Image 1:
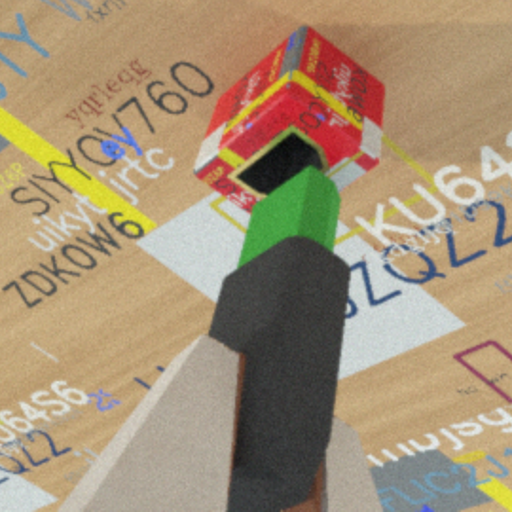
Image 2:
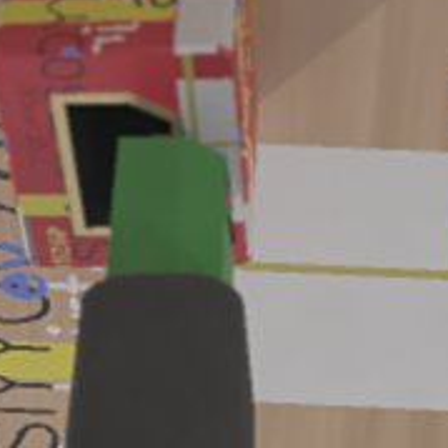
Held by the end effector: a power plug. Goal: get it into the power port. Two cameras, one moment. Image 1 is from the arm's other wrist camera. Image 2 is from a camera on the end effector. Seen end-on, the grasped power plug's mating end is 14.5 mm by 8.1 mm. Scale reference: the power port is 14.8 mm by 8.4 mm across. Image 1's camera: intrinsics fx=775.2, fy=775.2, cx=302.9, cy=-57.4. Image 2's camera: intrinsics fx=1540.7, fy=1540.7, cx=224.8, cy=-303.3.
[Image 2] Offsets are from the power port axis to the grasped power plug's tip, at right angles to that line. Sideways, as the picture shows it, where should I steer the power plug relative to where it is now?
Further left

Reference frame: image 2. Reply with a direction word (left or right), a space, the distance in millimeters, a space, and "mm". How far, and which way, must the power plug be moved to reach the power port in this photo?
left 4.5 mm

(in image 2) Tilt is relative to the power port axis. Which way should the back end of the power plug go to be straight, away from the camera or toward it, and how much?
Toward the camera, 2.3 degrees.
